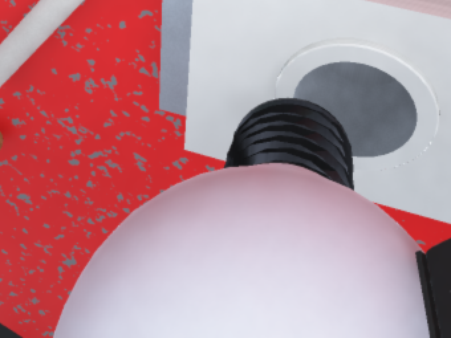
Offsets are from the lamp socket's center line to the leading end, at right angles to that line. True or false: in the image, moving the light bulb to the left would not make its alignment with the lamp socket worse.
False
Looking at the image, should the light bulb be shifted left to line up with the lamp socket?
No
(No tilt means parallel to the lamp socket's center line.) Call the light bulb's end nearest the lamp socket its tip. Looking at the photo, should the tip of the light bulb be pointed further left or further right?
It should be pointed further right.
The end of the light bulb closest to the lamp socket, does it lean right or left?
It leans left.
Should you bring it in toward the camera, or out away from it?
In toward the camera
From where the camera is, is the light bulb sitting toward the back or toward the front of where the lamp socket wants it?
back
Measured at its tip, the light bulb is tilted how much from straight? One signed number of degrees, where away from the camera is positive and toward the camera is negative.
+15°
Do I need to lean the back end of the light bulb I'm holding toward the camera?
No.
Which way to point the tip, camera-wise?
Toward the camera.
